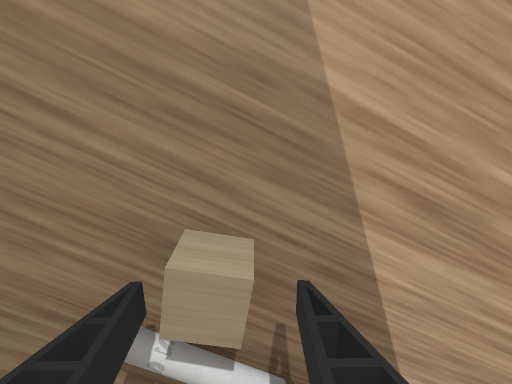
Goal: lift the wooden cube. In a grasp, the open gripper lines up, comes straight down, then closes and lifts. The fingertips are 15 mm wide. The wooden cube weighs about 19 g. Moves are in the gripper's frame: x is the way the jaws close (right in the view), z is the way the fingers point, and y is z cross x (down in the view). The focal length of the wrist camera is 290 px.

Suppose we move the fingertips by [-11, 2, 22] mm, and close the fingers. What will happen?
It's held firmly, and lifts cleanly.

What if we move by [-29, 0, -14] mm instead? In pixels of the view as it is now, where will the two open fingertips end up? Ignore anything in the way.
[41, 326] and [215, 324]

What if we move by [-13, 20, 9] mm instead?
[128, 324] and [262, 323]
